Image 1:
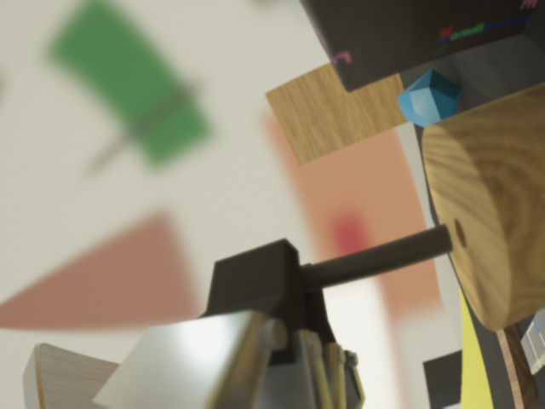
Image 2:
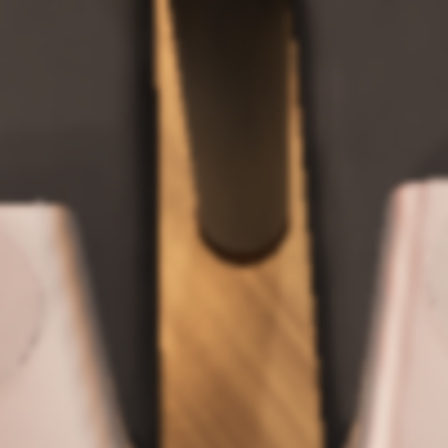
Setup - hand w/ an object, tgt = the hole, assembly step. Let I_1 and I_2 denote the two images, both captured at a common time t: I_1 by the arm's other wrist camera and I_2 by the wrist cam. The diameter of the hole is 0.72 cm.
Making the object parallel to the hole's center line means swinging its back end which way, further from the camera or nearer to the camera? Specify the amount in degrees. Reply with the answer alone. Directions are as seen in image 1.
2° nearer
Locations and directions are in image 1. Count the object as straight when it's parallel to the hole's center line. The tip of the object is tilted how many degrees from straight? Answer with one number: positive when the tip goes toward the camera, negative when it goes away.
+2°
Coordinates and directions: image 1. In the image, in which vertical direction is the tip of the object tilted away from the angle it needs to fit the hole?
Down
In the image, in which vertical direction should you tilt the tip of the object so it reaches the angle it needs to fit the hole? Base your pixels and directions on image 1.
Up
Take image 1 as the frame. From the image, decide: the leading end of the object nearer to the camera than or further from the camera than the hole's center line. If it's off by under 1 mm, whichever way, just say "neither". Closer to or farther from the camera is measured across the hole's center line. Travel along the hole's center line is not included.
neither
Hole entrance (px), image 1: x=460, y=233
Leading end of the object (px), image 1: x=448, y=237
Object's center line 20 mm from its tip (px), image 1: x=366, y=263
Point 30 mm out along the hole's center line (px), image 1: x=338, y=275
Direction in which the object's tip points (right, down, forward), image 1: [0.87, -0.32, -0.39]
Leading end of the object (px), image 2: x=243, y=199
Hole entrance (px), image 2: x=243, y=212
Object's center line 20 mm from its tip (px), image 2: x=235, y=92
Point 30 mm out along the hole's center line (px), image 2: x=240, y=68
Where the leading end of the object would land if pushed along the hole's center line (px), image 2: x=243, y=210
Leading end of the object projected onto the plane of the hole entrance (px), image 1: x=460, y=232
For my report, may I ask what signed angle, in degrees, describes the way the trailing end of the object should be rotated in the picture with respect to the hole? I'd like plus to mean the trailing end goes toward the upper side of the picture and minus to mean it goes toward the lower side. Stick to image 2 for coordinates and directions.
-2°
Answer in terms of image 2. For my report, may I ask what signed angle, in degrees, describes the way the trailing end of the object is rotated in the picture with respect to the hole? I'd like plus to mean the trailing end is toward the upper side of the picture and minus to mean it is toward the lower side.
+2°
